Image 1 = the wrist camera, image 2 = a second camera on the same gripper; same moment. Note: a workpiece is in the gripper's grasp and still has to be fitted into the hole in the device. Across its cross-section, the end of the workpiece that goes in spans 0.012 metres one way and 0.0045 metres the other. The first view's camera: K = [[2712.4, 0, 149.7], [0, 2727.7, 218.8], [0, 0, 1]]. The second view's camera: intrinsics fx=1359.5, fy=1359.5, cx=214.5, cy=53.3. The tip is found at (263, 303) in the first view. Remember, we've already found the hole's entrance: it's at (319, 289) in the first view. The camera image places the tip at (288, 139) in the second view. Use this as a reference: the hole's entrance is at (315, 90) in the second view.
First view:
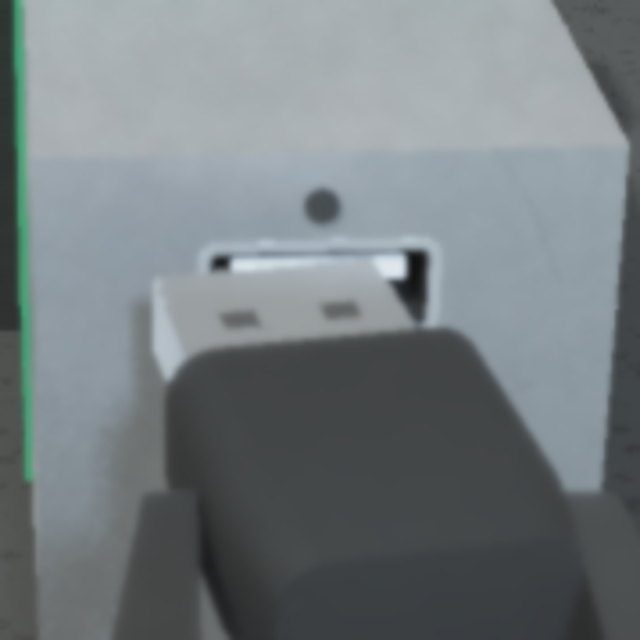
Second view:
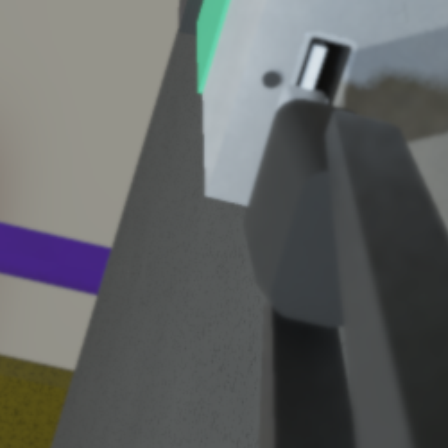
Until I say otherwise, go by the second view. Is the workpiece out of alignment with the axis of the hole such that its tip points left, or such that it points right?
left
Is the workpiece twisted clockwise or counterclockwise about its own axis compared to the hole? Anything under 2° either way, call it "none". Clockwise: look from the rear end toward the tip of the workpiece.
none
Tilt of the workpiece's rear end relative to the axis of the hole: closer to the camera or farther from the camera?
closer
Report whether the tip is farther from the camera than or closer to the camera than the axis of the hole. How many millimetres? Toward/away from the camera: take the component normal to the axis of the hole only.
2 mm farther
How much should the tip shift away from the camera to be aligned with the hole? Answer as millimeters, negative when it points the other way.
-2
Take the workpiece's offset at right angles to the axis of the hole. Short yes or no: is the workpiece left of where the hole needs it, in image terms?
Yes
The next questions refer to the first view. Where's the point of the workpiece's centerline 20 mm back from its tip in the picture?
(363, 498)
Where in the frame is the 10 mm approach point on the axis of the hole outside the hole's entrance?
(341, 375)
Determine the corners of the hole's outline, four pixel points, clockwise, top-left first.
(209, 253), (430, 247), (427, 325), (208, 330)
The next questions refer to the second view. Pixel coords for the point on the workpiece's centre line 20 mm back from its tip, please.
(313, 205)
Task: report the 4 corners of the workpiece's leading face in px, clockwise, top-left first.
(284, 82), (324, 92), (293, 195), (253, 185)
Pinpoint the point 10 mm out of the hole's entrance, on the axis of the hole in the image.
(324, 128)
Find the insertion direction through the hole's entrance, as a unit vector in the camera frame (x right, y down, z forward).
[-0.02, -0.37, 0.93]
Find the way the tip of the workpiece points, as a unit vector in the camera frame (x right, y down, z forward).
[-0.06, -0.25, 0.97]
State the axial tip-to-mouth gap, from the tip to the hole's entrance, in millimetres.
6
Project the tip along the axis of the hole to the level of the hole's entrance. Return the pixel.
(284, 115)
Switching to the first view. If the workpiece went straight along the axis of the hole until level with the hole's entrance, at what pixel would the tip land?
(252, 251)
